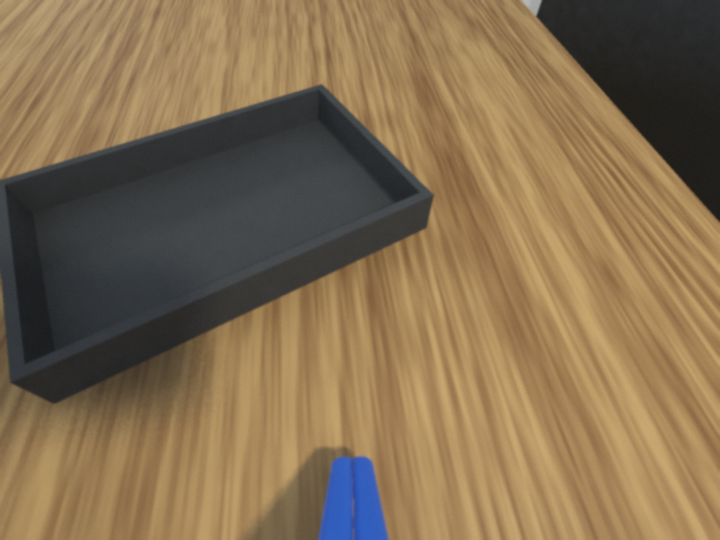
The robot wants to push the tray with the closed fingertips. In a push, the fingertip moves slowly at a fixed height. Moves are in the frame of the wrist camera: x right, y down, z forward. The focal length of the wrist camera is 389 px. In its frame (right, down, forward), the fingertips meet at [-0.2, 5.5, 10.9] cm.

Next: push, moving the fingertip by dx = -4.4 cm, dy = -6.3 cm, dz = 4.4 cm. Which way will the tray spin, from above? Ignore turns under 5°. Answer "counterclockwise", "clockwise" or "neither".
neither

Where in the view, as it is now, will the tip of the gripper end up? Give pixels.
[242, 249]

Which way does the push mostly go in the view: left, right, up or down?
up

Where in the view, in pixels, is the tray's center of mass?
[222, 213]
